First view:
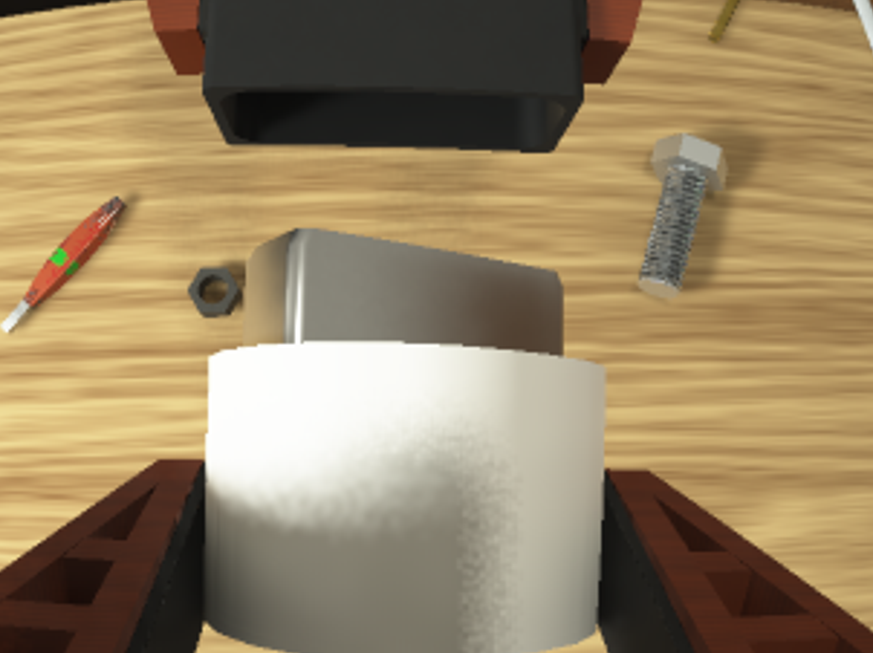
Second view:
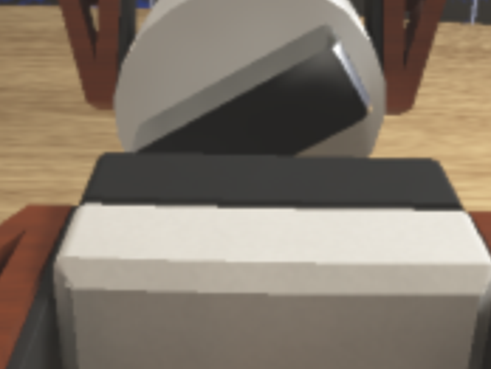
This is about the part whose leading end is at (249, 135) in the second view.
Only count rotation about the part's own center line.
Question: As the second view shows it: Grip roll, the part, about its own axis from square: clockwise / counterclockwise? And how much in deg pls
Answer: Counterclockwise, 31°

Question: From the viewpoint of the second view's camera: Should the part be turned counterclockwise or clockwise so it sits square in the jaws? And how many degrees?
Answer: Clockwise, 31°

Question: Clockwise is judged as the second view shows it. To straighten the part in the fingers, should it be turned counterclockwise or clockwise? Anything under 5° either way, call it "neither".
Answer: Clockwise
